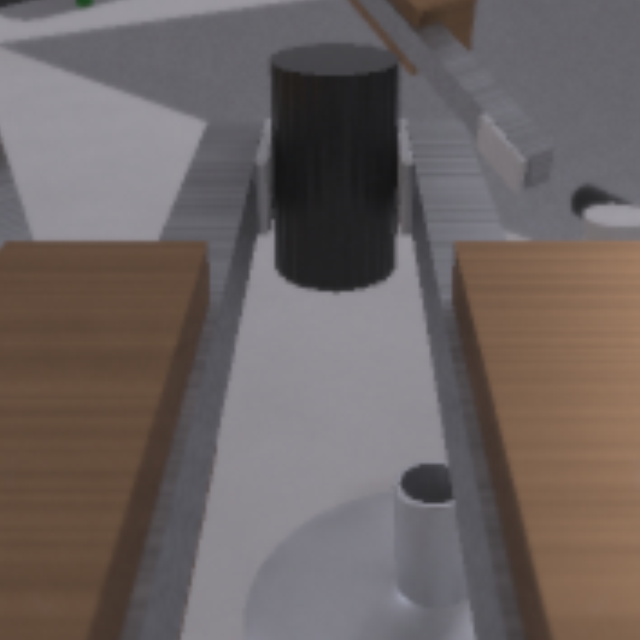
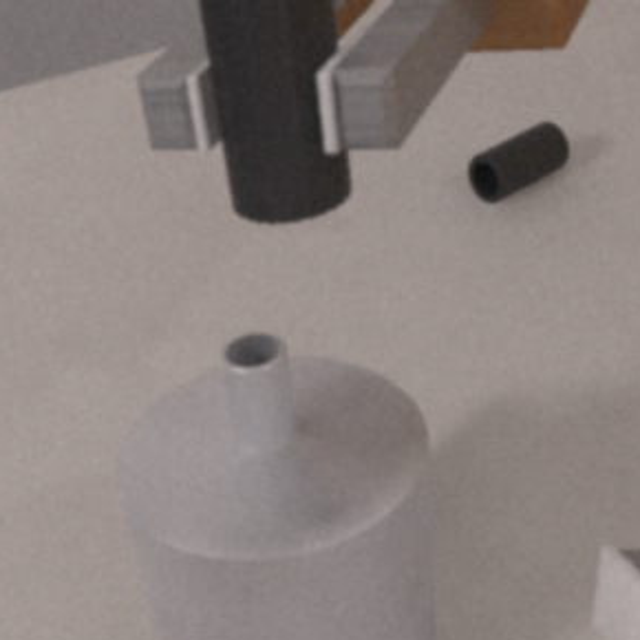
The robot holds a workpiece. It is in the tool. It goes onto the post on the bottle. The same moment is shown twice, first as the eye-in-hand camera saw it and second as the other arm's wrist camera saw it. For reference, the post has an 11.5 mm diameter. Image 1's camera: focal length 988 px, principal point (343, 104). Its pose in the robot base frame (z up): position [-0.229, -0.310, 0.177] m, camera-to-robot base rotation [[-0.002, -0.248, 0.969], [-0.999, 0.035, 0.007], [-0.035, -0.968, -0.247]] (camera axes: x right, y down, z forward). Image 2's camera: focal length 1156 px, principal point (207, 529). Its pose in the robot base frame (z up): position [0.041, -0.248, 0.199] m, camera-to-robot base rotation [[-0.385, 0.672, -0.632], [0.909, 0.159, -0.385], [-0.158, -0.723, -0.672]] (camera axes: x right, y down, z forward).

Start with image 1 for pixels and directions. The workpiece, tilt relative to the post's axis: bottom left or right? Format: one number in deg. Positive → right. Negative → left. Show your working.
Bottom at (335, 263)
30 mm back along its center line: (334, 59)
If it were straight, that would be at (327, 56)
The difference has a component of 8.2 px right
At about 7.52 px/mm, that's 8.2 / 7.52 = 1.1 mm
Its upper end leans asin(1.1 / 30) = 2° that way, so its bottom points left
Answer: -2
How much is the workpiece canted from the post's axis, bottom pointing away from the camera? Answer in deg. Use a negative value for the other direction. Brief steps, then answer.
If it were straight, the workpiece would be seen about 66° from end-on
It's seen about 63° from end-on
Its upper end leans 66 - 63 = 3° closer to the camera, so its bottom points farther from the camera
Answer: +3
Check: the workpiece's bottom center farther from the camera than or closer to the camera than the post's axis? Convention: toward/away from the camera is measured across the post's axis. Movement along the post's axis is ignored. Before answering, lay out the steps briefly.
Image 1: bottom at (335, 263), post at (433, 482)
Image 2: bottom at (291, 197), post at (252, 350)
Let g be the gap along the axis, d the offset away from image 1's camera, and s the offset to the right in image 1
s ≈ -13.0 mm
In image 1 it looks 28.9 mm out along the axis: 0.81 g + 0.58 d + 0.03 s = 28.9
In image 2 it looks 20.4 mm out along the axis: 0.83 g - 0.49 d + 0.26 s = 20.4
Solving: g = 32.0 mm, d = 5.7 mm
Answer: Farther
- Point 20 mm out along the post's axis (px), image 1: (431, 357)
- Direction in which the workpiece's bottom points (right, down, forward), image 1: [0.00, 0.95, 0.30]
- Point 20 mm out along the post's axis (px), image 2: (235, 244)
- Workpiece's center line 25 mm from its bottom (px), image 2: (267, 13)
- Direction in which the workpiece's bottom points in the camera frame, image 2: [0.17, 0.76, 0.62]
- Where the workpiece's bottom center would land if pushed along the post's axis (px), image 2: (313, 379)
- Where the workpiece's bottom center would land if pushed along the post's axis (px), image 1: (343, 461)
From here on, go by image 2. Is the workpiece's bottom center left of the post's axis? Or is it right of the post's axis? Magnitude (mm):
Right, 9.2 mm
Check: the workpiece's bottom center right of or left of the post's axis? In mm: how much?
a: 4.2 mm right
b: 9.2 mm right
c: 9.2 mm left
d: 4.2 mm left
b
